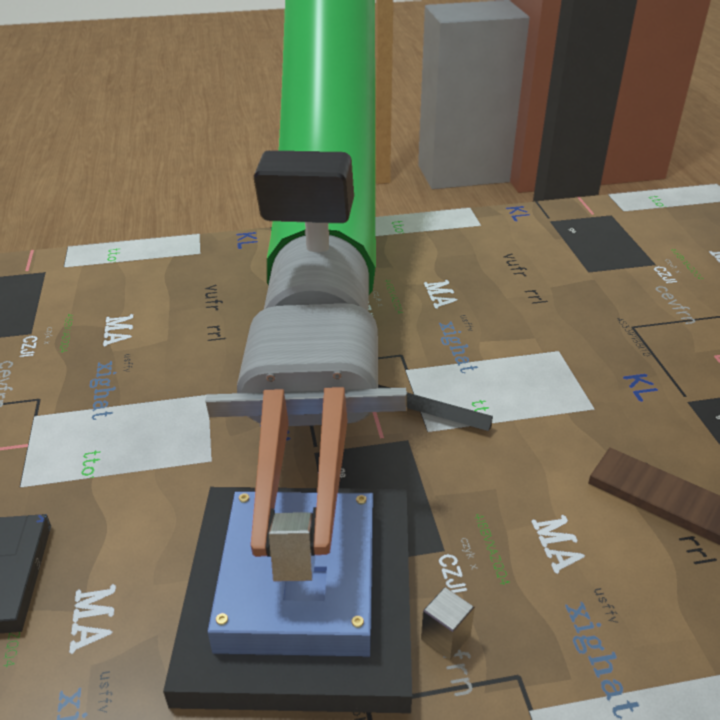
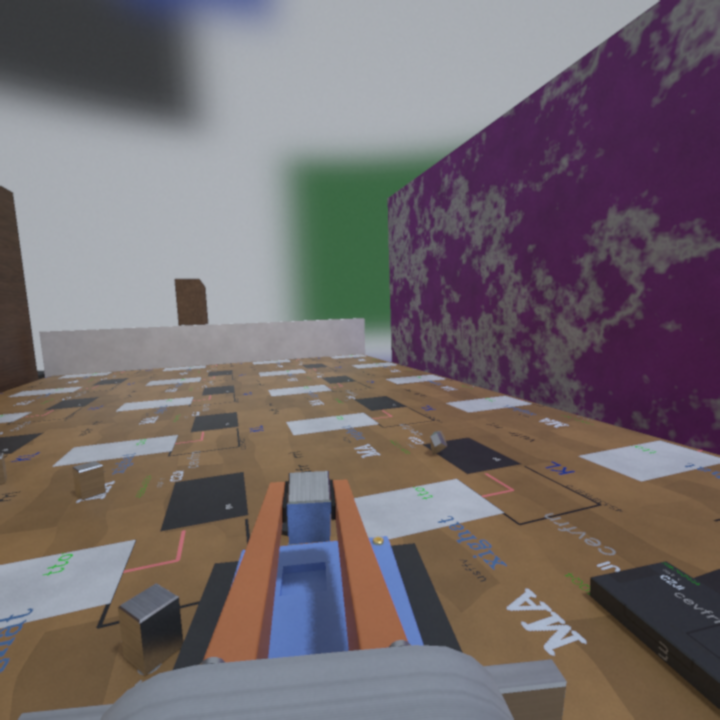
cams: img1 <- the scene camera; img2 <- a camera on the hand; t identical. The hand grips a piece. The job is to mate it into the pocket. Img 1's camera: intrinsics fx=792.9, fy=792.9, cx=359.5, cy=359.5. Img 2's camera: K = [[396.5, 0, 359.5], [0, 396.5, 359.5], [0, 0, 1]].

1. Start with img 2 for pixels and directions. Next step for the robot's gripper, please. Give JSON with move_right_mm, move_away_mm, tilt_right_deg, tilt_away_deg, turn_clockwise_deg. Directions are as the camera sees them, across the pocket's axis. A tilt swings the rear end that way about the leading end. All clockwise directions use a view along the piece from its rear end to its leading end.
{"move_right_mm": -3.5, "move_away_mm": -6.9, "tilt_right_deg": -1, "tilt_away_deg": 21, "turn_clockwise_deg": 1}
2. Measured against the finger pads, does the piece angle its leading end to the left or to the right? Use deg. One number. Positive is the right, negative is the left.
1
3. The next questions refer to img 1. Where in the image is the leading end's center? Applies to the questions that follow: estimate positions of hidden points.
(294, 571)
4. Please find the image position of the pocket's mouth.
(305, 583)
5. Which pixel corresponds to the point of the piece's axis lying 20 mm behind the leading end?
(291, 530)
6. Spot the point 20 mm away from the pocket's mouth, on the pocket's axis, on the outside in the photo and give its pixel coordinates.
(303, 555)
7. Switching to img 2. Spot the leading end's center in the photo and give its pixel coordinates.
(309, 527)
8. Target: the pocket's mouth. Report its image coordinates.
(303, 577)
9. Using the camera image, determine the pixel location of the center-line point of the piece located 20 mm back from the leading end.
(309, 493)
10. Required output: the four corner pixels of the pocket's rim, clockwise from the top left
(283, 566), (325, 561), (326, 590), (279, 595)
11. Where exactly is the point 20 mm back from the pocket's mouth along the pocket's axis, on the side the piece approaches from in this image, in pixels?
(301, 533)
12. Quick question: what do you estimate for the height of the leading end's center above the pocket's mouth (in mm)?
18.4 mm
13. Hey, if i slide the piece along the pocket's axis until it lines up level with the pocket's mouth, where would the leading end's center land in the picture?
(311, 566)
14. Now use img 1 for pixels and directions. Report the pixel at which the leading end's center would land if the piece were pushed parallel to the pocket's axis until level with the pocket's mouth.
(297, 596)
